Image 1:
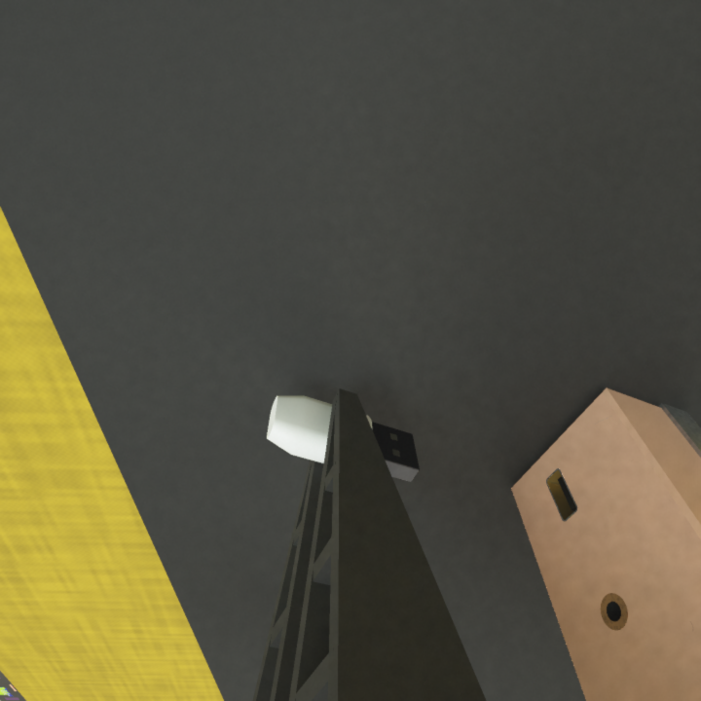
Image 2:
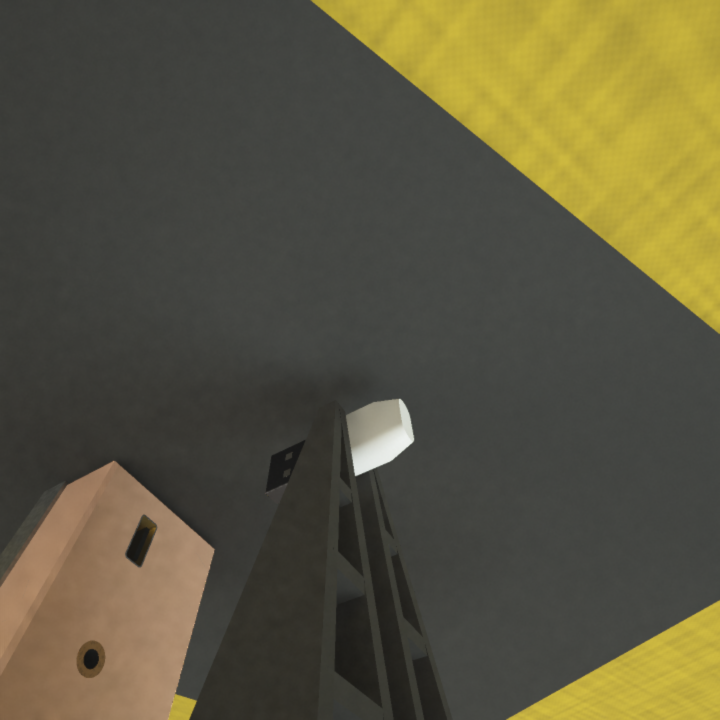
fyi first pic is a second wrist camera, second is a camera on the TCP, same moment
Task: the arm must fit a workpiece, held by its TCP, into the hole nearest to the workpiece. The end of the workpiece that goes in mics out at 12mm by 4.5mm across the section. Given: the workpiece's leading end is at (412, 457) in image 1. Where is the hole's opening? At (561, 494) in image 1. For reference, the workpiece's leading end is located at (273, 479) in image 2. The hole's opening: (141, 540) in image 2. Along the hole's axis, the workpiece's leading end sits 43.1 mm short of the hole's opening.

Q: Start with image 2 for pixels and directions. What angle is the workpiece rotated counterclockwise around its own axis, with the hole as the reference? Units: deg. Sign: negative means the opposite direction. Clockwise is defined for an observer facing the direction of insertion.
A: 2

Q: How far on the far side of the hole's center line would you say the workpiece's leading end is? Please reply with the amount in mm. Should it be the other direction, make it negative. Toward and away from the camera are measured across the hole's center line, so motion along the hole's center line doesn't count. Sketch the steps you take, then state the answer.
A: Image 2: tip at (273, 479), hole at (141, 540)
Image 1: tip at (412, 457), hole at (561, 494)
Let g be the gap along the axis, d the offset away from image 2's camera, and s the offset downward in image 2
s ≈ -0.4 mm
In image 2 it looks 30.2 mm out along the axis: 0.73 g + 0.69 d = 30.2
In image 1 it looks 1.6 mm across the axis (down is positive): -0.98 d - 0.18 s = 1.6
Solving: g = 42.8 mm, d = -1.6 mm
Answer: -1.6

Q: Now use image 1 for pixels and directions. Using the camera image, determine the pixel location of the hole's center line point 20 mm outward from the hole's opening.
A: (495, 474)

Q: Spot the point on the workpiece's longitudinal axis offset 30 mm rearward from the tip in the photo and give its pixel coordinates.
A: (294, 422)

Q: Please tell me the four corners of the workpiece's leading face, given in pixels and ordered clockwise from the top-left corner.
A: (413, 433), (420, 470), (411, 482), (404, 445)

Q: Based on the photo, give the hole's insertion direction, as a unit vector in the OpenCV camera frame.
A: [0.92, 0.31, 0.23]

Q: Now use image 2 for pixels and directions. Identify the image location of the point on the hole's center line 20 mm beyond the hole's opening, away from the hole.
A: (201, 513)

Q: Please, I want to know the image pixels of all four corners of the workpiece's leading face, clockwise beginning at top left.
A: (270, 455), (281, 466), (276, 505), (264, 493)

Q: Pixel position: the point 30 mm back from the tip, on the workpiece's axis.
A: (385, 428)

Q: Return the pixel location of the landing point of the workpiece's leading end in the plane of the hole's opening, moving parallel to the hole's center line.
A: (137, 540)

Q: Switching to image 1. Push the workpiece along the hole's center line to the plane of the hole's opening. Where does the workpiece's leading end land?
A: (559, 500)
